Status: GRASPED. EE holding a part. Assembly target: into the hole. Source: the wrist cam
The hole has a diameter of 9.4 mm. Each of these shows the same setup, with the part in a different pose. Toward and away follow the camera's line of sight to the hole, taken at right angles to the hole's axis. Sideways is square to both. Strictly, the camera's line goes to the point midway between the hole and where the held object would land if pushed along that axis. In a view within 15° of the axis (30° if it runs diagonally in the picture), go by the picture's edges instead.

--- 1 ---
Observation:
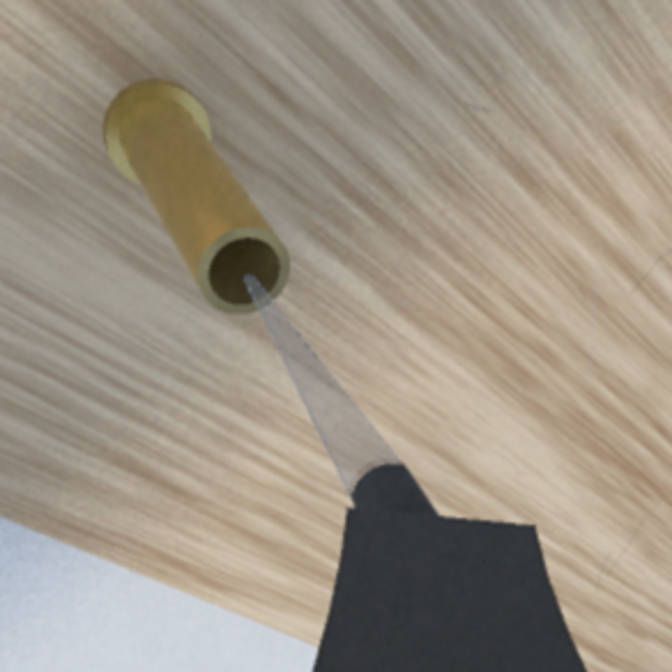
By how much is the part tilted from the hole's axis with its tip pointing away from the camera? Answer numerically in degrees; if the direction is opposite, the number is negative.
0.0

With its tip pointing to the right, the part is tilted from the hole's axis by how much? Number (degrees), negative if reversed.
0.0

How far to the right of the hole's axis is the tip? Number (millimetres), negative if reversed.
0.0

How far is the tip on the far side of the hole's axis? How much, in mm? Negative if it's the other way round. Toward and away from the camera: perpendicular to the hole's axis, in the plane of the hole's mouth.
0.0

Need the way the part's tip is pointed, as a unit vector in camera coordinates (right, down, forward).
[-0.41, -0.62, 0.67]

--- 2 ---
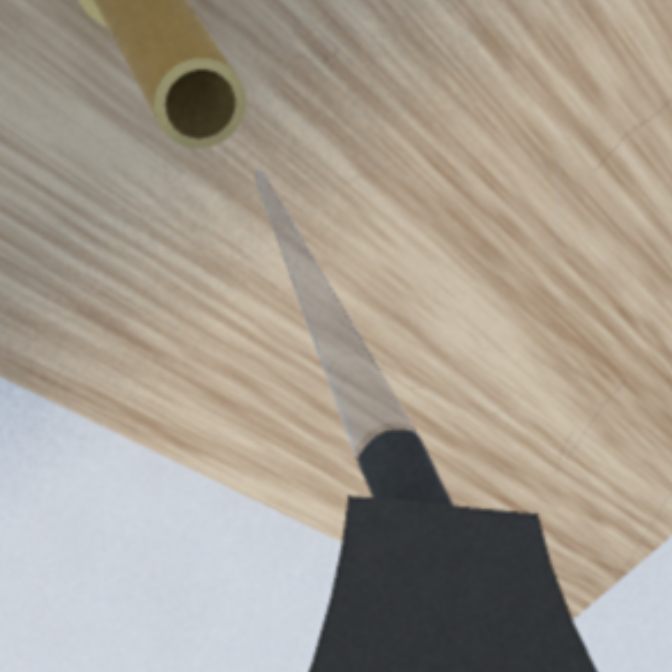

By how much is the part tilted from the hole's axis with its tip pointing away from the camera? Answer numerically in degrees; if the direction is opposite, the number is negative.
-6.2

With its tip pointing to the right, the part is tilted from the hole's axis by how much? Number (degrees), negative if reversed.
4.2

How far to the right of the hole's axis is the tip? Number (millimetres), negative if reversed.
1.7

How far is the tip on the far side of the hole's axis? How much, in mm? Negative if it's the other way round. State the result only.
-1.2

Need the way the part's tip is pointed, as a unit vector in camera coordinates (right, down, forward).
[-0.36, -0.77, 0.53]

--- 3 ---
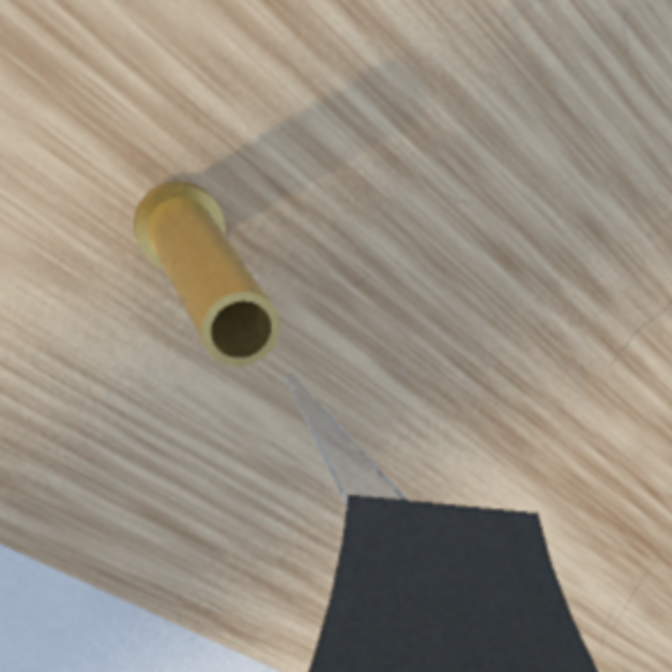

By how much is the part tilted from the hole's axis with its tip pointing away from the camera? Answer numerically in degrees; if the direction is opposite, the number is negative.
7.0

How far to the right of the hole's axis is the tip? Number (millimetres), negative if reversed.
2.3

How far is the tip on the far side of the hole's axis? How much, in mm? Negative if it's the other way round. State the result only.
-1.9

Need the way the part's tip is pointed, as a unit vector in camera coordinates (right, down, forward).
[-0.34, -0.45, 0.83]

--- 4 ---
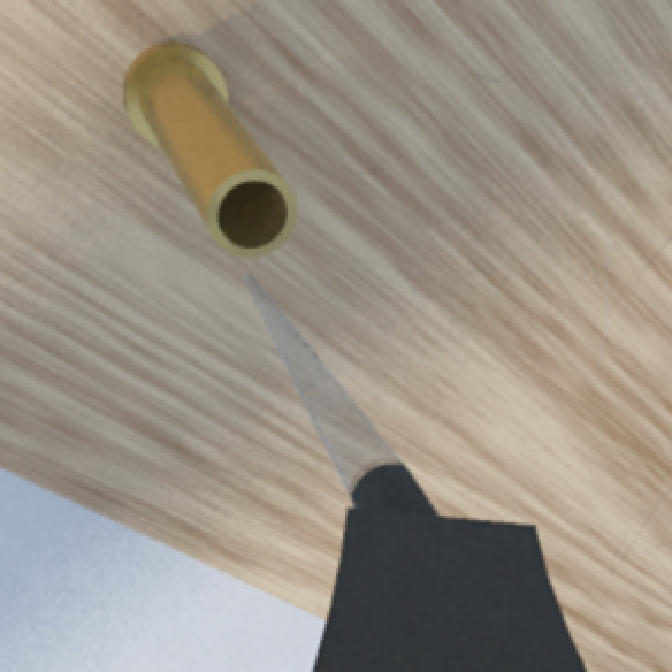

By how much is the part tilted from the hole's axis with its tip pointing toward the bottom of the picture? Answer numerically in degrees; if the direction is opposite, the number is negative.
-1.4

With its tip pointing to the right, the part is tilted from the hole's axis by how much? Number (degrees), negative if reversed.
-1.6

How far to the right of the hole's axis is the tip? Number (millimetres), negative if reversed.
-3.6

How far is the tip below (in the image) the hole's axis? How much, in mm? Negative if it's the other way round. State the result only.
3.5

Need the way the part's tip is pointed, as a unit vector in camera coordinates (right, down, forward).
[-0.41, -0.62, 0.67]

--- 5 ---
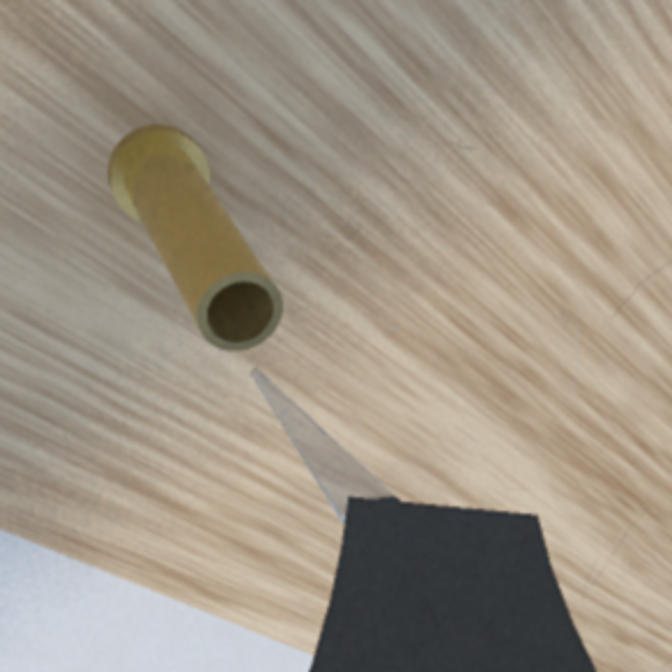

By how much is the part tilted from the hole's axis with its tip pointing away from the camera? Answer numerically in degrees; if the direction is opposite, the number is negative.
10.6

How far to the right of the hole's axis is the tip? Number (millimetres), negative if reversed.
-2.4

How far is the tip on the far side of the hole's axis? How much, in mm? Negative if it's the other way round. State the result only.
3.2

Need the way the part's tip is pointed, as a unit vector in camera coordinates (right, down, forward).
[-0.41, -0.45, 0.79]

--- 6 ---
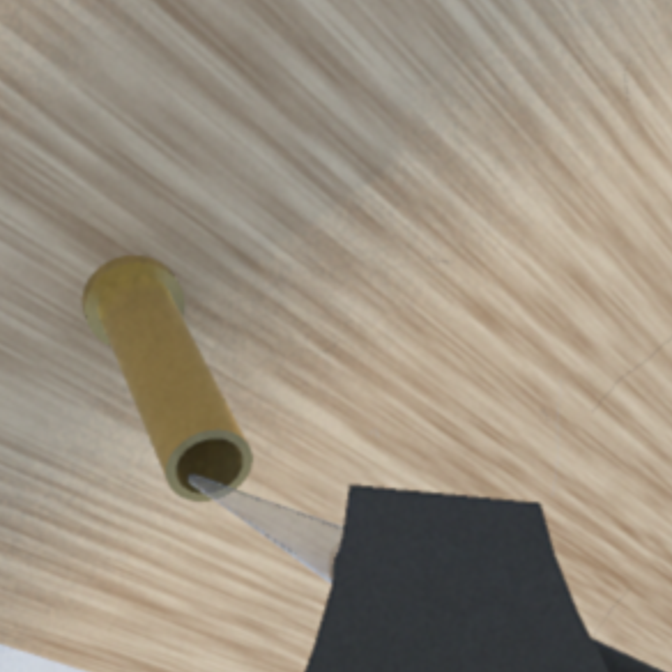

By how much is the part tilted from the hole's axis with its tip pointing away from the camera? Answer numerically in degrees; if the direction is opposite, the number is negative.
20.0

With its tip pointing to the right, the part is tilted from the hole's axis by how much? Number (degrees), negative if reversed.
-15.7

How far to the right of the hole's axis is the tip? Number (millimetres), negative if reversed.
-2.8

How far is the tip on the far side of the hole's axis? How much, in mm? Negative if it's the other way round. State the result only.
-0.9

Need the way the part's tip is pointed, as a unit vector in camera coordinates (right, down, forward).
[-0.56, -0.23, 0.80]

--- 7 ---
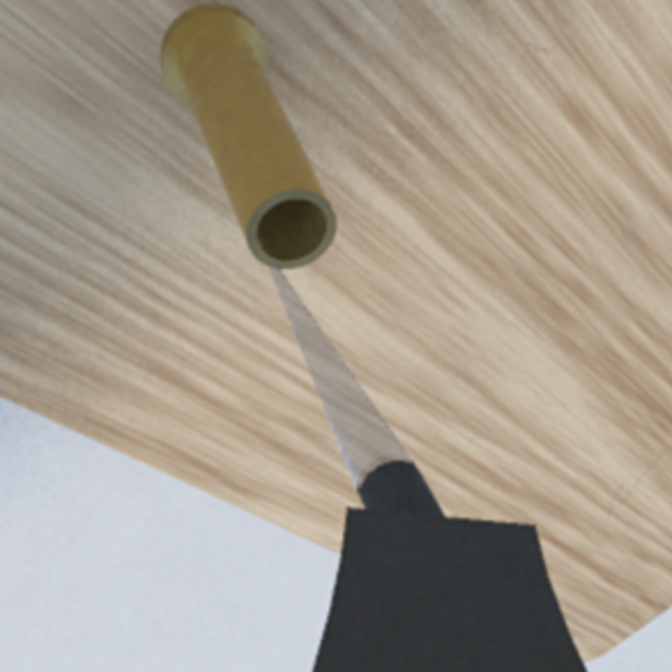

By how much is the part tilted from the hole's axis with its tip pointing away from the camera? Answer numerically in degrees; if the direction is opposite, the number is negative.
6.9

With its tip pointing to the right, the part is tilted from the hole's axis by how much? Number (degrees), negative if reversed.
-3.0

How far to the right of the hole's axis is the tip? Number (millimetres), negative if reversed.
-4.0

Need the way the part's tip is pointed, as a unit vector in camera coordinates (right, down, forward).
[-0.35, -0.64, 0.69]

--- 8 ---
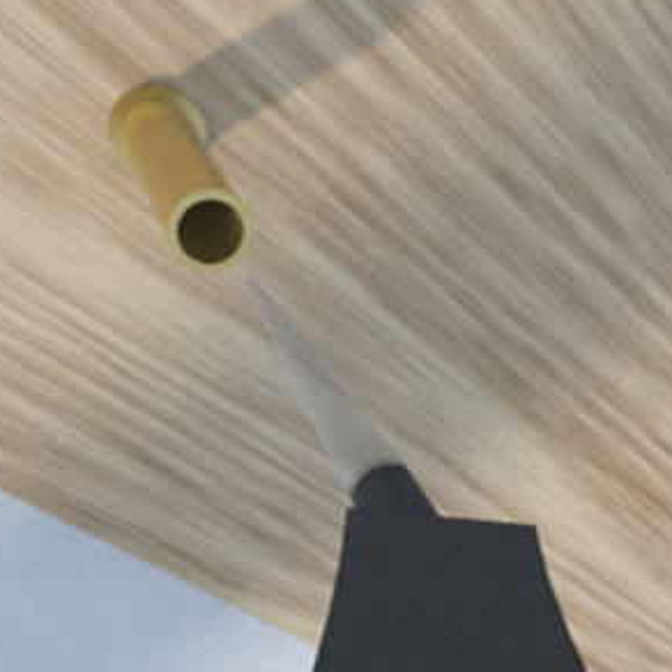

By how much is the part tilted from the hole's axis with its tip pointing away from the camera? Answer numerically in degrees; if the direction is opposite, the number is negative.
-6.2

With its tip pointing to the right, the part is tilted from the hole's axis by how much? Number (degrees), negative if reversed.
-1.6

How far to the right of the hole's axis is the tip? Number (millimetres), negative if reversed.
1.4

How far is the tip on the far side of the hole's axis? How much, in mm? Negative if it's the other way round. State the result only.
-0.6

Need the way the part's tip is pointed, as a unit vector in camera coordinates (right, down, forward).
[-0.41, -0.62, 0.67]
